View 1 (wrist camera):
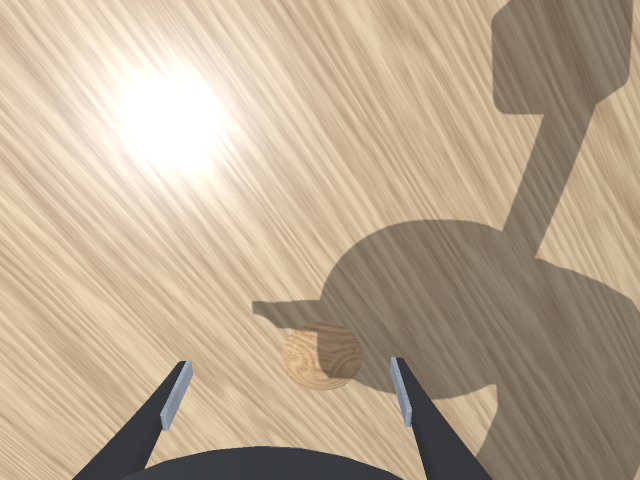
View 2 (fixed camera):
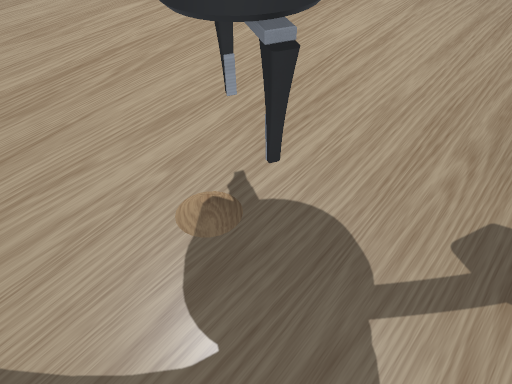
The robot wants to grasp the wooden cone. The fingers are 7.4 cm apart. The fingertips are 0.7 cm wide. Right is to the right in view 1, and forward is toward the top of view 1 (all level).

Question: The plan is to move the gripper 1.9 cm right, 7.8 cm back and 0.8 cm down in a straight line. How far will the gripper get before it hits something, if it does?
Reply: All the way
